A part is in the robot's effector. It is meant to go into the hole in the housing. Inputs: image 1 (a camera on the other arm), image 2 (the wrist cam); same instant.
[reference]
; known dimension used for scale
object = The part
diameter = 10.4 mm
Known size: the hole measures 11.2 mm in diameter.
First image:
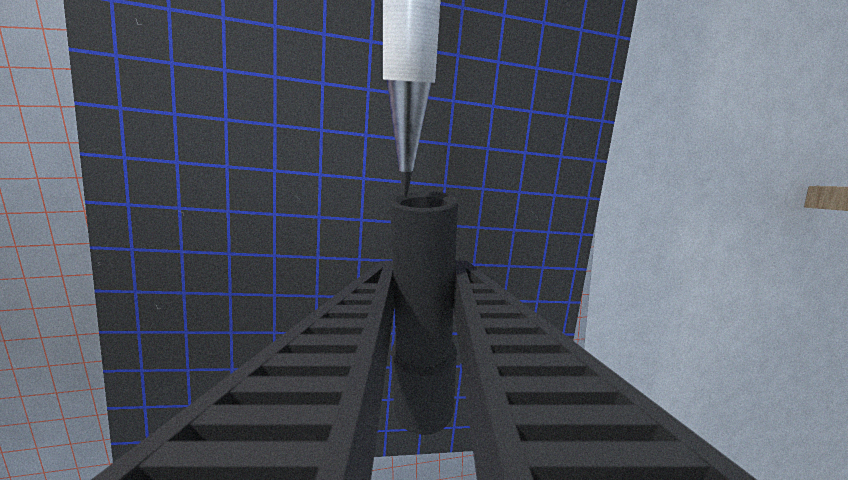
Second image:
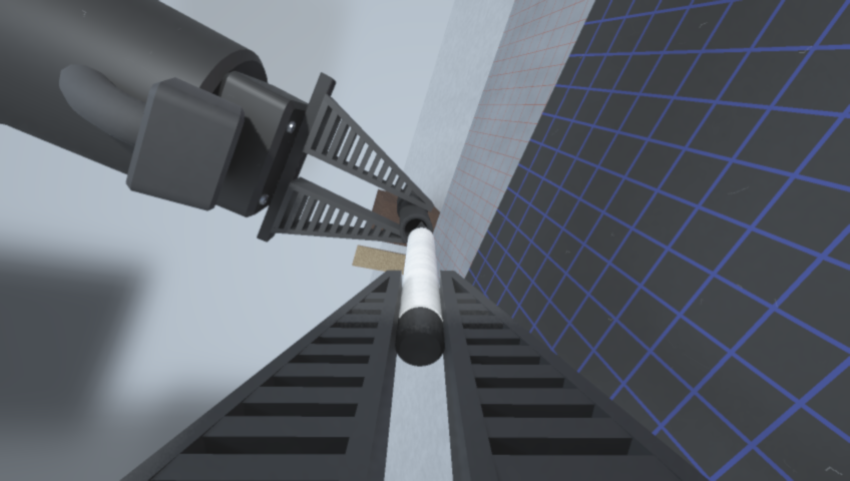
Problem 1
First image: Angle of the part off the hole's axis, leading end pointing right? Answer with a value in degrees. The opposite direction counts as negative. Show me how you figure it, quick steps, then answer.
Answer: Leading end at [405, 195]
30 mm back along its center line: [410, 46]
If it were straight, that would be at [401, 47]
The difference has a component of 8.9 px right
At about 5.15 px/mm, that's 8.9 / 5.15 = 1.7 mm
Its rear end leans asin(1.7 / 30) = 3° that way, so its leading end points left
=> -3
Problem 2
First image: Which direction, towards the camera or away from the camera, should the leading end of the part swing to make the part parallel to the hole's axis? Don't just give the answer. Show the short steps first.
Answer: If it were straight, the part would be seen about 74° from end-on
It's seen about 71° from end-on
Its rear end leans 74 - 71 = 3° towards the camera, so its leading end points away from the camera
=> towards
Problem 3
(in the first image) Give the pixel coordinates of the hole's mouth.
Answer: [424, 199]
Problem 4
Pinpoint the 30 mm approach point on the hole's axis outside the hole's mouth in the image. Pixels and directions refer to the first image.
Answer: [424, 51]
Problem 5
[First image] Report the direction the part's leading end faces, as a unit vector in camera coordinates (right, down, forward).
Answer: [-0.06, 0.90, 0.44]
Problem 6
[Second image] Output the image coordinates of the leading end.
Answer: [421, 223]
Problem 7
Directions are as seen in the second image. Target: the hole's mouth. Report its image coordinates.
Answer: [416, 230]
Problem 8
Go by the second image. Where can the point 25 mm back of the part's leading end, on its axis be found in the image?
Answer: [421, 241]
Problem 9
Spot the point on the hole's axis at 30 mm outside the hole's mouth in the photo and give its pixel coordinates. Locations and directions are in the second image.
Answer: [420, 252]
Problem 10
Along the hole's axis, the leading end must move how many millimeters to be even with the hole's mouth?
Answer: 0.7 mm
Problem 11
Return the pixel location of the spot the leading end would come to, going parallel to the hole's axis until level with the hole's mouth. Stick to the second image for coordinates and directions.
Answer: [421, 222]
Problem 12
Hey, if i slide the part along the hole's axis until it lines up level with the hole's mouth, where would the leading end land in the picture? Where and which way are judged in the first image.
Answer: [405, 198]
